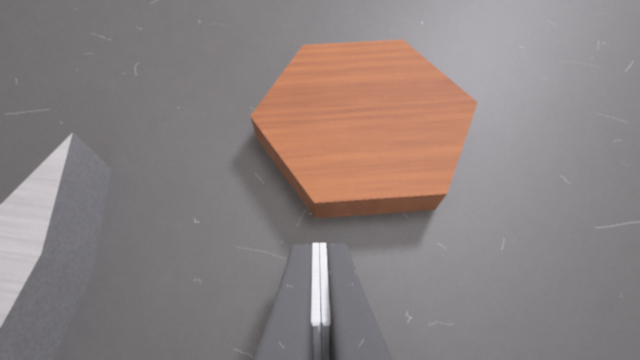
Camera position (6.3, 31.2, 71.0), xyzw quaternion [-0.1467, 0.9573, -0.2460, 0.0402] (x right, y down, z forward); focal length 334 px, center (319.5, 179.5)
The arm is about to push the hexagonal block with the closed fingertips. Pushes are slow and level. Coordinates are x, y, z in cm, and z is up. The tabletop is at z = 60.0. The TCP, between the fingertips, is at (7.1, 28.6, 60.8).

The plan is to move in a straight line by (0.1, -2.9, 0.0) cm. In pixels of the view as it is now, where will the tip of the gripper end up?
(343, 182)

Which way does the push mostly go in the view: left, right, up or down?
up

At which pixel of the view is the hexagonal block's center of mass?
(363, 120)

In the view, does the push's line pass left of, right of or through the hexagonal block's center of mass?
Through it

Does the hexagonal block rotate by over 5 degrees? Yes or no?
No
